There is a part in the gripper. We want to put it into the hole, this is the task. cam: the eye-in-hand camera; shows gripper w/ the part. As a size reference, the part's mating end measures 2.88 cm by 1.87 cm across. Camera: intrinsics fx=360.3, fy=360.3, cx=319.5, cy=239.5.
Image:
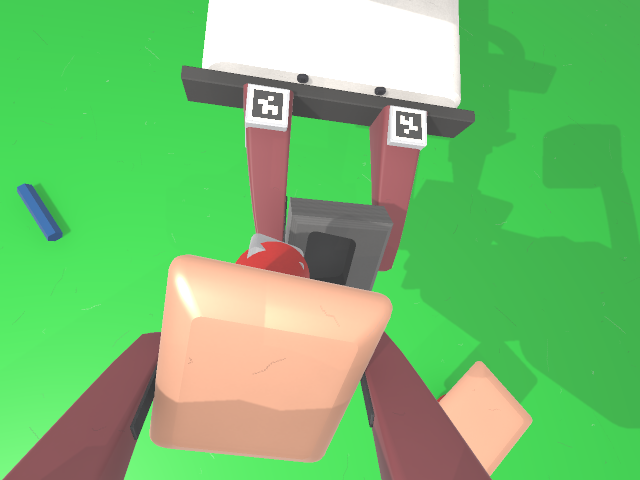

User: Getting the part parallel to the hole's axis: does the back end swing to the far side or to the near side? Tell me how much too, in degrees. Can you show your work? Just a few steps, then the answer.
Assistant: Tip at (270, 270)
50 mm back along its center line: (260, 387)
If it were straight, that would be at (271, 400)
The difference has a component of 13.4 px to the near side
At about 2.5 px/mm, that's 13.4 / 2.5 = 5.4 mm
Its back end leans asin(5.4 / 50) = 6° that way, so its tip points to the far side
So: 6 degrees to the far side
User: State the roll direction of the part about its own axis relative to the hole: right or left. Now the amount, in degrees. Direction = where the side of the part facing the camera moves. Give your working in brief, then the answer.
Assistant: Across its tip, its midline runs from (246, 265) to (295, 275)
Matched to the hole, that would run from (245, 268) to (295, 273)
So it's rolled about 7° right
So: 7 degrees right
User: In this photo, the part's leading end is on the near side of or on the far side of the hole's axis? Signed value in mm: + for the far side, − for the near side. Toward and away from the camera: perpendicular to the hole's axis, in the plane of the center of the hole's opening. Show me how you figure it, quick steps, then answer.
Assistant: Tip at (270, 270), hole at (327, 263)
Gap along the axis ≈ 8.8 mm
Pushed straight in, it lands at (270, 256)
Its miss has a component of 14.2 px to the near side
Scale that way ≈ 2.07 px/mm
Offset = 14.2 / 2.07 = 6.9 mm
So: -6.9
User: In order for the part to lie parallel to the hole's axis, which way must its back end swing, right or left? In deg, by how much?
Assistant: 2 degrees right
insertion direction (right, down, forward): [-0.11, -0.56, 0.82]
